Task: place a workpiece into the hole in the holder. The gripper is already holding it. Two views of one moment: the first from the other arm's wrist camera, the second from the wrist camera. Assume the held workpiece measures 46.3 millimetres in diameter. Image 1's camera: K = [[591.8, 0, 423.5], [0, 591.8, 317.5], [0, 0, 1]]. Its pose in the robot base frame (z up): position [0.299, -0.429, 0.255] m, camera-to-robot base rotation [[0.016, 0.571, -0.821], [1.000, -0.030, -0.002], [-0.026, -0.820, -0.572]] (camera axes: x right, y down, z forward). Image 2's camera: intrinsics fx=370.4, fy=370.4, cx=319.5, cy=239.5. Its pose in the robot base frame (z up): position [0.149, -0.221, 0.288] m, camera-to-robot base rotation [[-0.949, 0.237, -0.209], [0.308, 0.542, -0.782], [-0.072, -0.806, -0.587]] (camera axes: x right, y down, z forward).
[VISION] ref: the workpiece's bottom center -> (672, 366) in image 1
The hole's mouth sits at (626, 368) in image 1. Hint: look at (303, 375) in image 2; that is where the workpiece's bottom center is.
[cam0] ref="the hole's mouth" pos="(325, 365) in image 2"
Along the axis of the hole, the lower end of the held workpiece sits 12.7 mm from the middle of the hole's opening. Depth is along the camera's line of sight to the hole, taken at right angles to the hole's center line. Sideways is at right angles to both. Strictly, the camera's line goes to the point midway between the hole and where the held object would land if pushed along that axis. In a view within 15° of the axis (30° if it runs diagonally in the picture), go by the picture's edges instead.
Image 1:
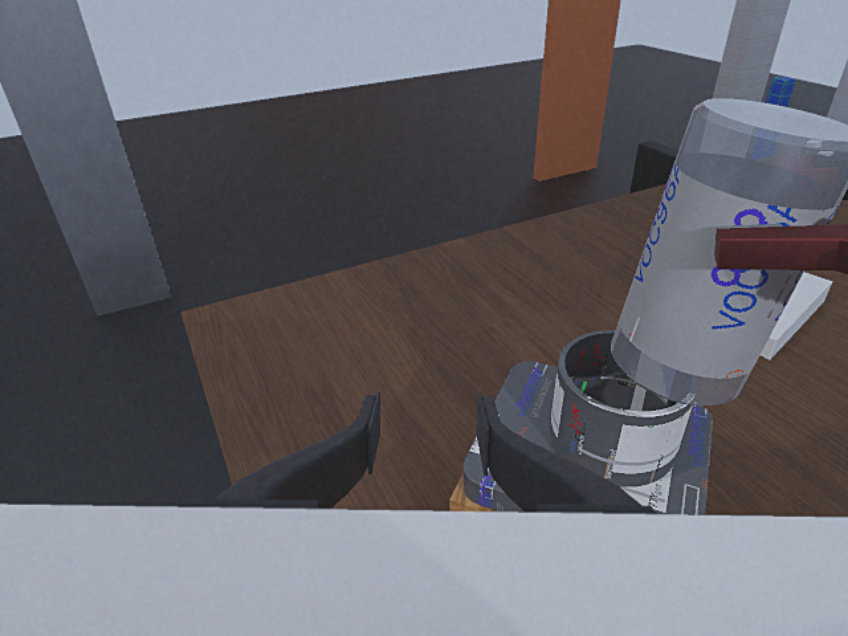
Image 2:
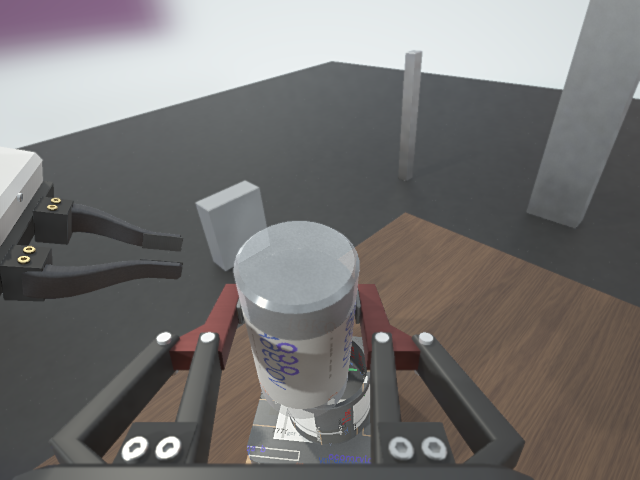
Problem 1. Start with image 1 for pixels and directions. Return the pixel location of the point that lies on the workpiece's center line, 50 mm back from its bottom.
(726, 243)
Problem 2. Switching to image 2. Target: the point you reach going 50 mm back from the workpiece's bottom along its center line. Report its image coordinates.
(300, 321)
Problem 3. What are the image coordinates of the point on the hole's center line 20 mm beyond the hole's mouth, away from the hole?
(323, 343)
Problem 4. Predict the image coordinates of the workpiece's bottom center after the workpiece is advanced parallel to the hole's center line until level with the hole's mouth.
(306, 388)
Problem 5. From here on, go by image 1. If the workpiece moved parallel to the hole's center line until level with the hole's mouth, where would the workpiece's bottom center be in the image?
(665, 392)
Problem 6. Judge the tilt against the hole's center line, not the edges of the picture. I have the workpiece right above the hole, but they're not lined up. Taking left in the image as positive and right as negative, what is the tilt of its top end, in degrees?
-7°
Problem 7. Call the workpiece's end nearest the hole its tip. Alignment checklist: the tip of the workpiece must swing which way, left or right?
right
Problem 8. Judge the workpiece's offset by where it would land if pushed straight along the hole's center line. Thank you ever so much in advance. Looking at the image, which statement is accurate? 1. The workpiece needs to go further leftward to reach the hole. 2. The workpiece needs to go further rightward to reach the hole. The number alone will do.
1
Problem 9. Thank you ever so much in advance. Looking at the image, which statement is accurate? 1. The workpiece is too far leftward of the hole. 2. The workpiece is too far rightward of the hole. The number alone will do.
2
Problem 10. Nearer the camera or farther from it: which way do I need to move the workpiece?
Farther from it.
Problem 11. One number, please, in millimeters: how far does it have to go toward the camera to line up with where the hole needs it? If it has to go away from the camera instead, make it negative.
-9 mm
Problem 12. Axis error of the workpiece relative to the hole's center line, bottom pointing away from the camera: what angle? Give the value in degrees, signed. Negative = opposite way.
-5
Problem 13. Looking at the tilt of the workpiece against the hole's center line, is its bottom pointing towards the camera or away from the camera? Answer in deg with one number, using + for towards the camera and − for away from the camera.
5
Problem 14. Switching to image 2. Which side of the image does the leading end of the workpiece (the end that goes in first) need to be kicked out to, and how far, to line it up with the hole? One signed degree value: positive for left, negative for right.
-3°
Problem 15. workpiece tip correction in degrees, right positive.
3
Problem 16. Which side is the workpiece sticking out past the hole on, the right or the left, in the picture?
left
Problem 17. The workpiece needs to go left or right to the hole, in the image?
Right
